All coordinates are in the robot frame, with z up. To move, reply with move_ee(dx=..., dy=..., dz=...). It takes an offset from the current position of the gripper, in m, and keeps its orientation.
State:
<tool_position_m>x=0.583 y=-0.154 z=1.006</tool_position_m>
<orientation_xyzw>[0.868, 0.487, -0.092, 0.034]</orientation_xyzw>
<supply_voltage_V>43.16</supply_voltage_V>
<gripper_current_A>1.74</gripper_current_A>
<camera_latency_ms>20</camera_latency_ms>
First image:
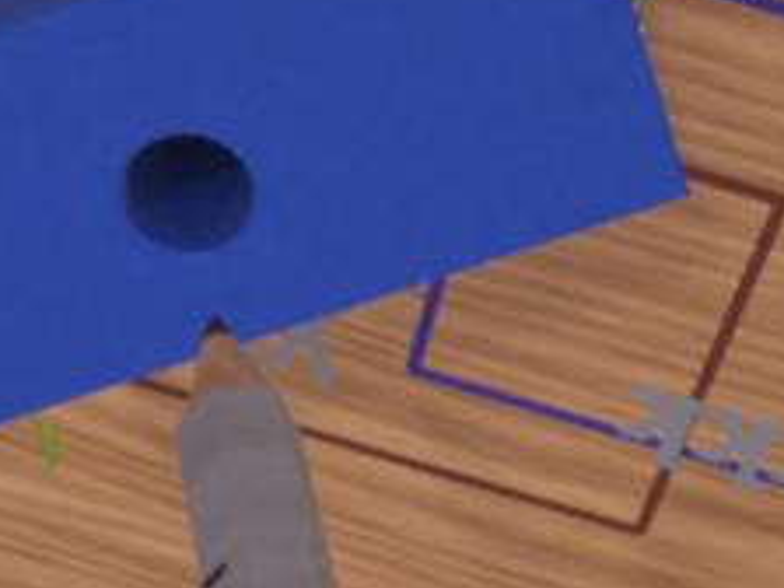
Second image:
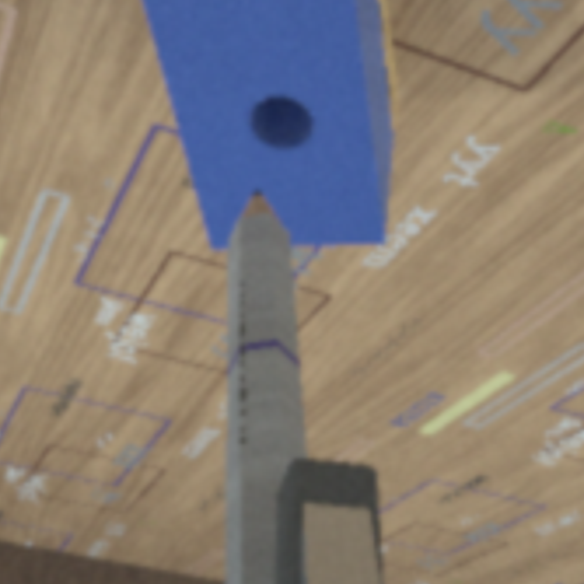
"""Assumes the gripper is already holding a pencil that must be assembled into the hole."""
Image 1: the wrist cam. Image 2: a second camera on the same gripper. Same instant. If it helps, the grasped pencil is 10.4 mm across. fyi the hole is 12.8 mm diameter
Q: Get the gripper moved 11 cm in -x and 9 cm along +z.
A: move_ee(dx=-0.110, dy=0.000, dz=0.090)
